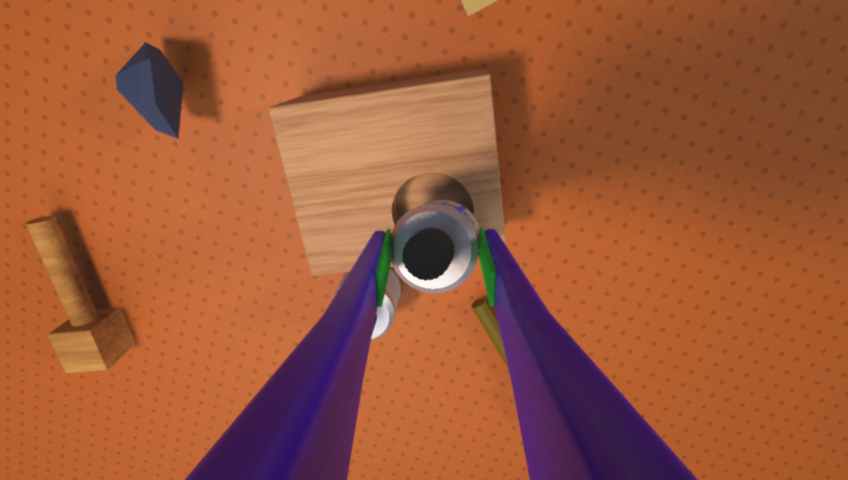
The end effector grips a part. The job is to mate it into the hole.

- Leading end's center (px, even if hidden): (443, 237)

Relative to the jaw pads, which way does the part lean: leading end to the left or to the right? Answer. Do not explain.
Right
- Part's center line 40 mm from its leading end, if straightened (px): (438, 290)
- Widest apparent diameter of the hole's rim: 82 px
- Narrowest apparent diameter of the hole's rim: 77 px
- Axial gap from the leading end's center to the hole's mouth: 4.6 mm

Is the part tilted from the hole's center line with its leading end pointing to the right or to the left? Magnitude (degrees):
Right, 7°

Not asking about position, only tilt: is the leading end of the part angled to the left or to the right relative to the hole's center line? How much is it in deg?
Right, 7°
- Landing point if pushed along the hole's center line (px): (443, 233)

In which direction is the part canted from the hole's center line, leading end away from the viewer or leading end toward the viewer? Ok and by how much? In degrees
Away, 14°

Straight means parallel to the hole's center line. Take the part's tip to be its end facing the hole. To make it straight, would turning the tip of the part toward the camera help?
Yes
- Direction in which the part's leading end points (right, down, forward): [0.16, -0.13, 0.98]
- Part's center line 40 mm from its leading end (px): (426, 256)
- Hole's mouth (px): (432, 212)

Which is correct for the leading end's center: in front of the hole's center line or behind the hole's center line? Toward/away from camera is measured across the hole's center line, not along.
Behind

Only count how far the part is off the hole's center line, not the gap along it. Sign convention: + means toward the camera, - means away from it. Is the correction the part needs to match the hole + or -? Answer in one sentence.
The correction is +.
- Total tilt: 15°
